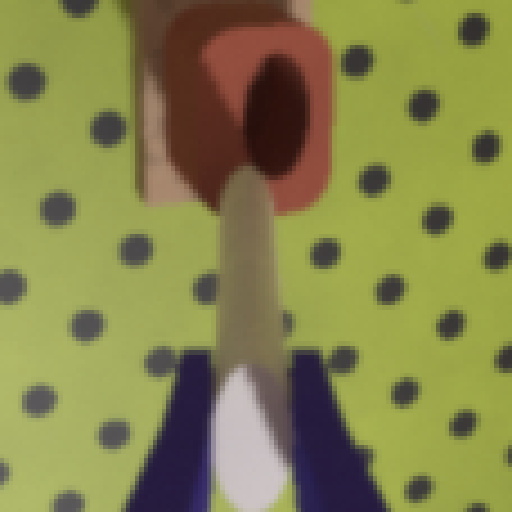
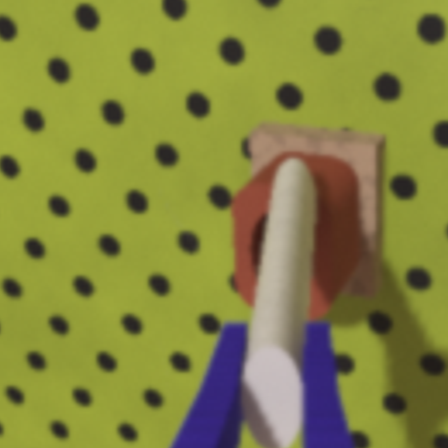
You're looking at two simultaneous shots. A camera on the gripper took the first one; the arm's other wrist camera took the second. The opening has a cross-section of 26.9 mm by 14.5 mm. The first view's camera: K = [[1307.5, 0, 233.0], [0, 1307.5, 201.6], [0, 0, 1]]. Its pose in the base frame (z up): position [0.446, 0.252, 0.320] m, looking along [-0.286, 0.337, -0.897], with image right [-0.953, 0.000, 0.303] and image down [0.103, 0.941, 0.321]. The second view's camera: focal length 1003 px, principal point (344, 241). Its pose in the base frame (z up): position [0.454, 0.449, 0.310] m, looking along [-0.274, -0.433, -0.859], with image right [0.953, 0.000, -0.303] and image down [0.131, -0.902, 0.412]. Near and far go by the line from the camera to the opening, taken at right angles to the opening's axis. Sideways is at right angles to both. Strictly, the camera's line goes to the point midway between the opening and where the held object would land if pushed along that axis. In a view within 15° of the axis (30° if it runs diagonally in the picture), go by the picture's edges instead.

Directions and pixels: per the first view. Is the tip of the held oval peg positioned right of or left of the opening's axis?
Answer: Left
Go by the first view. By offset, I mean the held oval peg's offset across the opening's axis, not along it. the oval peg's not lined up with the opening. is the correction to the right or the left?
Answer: to the right
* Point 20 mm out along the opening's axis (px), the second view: (247, 288)
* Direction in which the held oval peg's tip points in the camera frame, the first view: [0.00, -0.32, 0.95]
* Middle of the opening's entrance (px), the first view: (276, 117)
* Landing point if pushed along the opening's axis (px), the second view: (300, 193)
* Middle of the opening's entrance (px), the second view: (274, 256)
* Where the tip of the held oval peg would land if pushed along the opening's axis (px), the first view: (238, 213)
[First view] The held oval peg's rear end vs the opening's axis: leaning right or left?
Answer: Left
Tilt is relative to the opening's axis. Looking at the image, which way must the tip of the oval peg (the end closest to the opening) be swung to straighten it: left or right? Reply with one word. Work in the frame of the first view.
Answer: left
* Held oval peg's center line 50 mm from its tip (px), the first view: (249, 323)
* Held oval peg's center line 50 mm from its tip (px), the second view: (283, 294)
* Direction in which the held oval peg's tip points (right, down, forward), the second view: [0.00, -0.45, 0.90]
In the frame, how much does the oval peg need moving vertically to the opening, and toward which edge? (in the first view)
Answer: 20 mm, toward the top edge
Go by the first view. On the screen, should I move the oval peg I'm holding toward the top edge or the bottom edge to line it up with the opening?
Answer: top
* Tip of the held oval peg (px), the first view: (246, 221)
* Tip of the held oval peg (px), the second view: (294, 200)
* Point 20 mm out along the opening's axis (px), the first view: (311, 144)
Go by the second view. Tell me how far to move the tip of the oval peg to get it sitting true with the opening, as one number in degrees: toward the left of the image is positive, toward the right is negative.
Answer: -14°
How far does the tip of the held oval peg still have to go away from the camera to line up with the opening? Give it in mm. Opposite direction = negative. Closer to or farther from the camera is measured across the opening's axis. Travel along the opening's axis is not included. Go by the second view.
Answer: 21
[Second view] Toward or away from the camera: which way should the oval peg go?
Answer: Away from the camera
